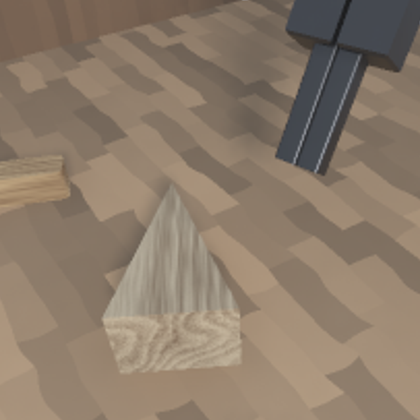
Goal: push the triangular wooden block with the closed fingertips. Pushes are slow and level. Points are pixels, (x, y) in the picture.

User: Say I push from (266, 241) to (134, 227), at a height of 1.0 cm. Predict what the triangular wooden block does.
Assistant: It slides, and turns counterclockwise by about 20° (seen from above).
